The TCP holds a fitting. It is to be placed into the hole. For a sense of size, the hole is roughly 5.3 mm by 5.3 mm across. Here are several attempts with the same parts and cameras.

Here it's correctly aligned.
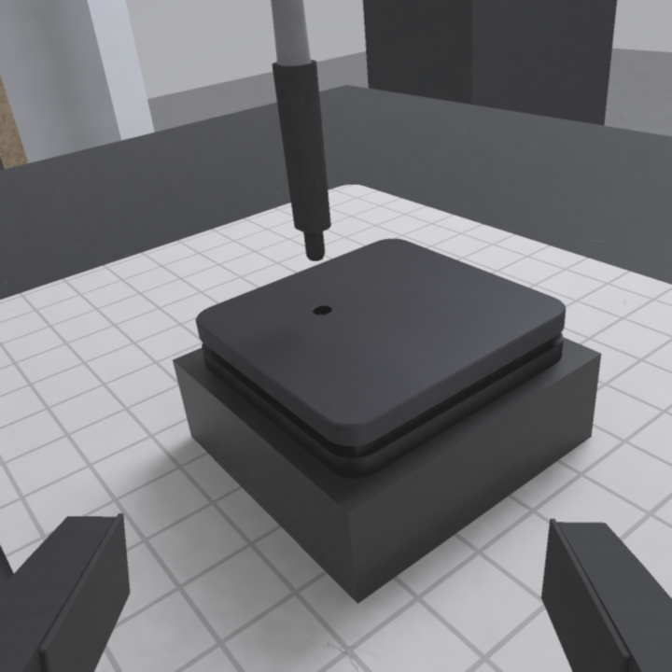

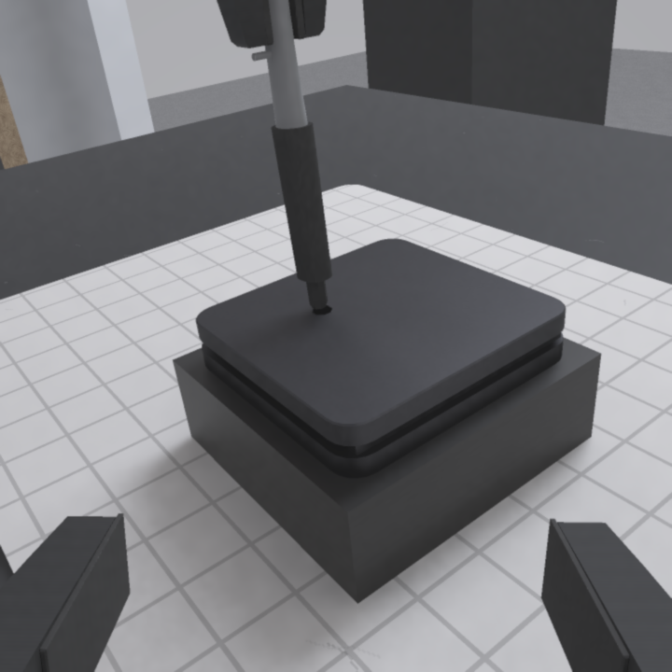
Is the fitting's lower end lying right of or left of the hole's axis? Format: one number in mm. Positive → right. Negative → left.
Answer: -0.7

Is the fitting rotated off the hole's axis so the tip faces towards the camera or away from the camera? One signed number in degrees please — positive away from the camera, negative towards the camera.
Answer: -4
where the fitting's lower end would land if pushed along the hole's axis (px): (319, 308)

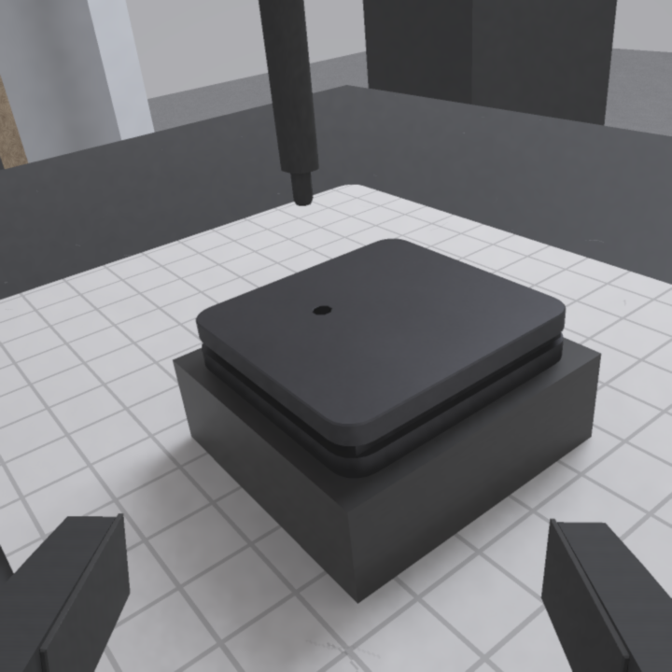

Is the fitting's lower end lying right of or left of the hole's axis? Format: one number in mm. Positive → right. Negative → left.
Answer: -1.5

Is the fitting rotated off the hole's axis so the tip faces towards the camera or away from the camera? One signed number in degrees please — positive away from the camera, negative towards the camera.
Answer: -4
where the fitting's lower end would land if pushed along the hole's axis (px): (316, 305)

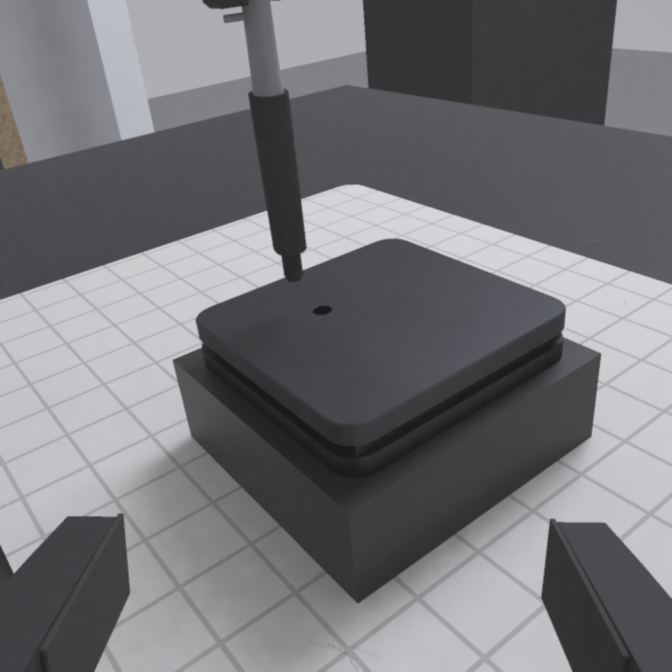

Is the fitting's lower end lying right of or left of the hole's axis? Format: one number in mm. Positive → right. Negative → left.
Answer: -6.6

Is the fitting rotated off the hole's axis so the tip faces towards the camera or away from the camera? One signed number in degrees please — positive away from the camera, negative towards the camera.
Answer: 1
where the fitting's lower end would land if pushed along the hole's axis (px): (298, 309)

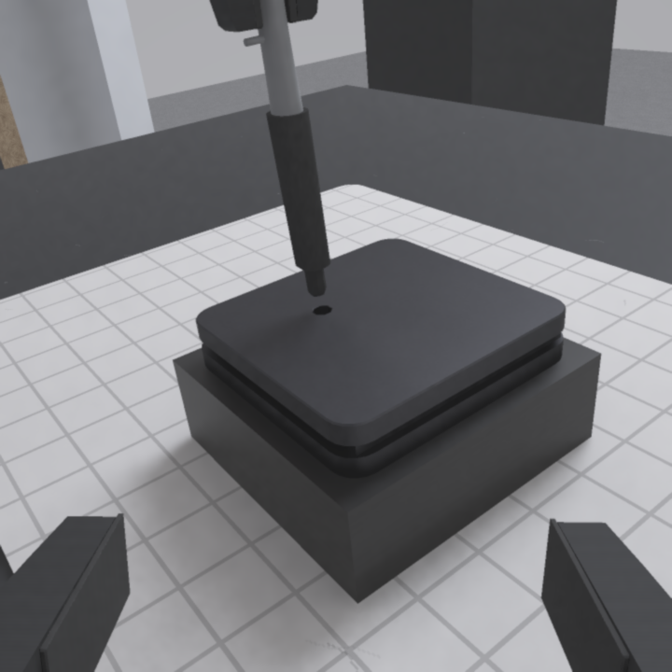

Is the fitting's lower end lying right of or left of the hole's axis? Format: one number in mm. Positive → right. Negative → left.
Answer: -0.6

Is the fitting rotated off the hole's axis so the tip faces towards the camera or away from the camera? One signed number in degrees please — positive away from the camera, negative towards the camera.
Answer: 0
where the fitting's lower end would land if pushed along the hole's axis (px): (319, 308)

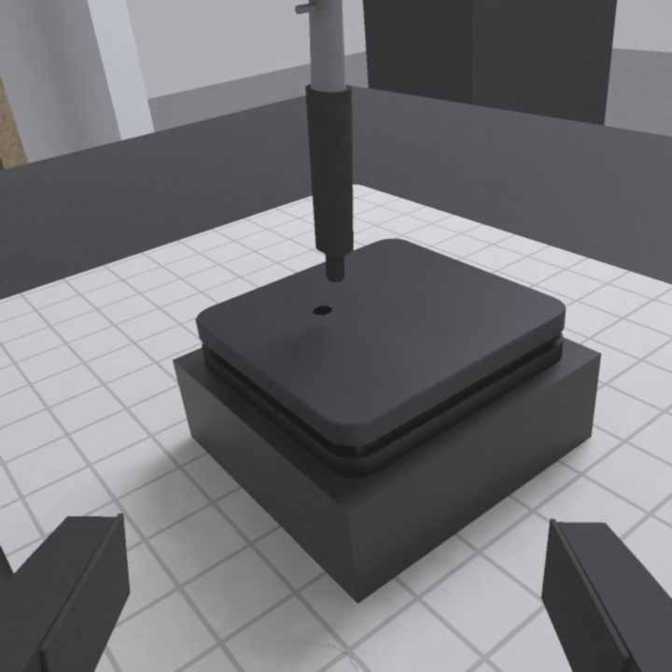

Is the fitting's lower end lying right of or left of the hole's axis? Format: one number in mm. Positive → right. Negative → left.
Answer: 4.5

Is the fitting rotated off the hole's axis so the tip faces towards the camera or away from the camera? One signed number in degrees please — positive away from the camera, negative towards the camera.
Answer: 3
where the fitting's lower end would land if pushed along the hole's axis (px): (339, 314)
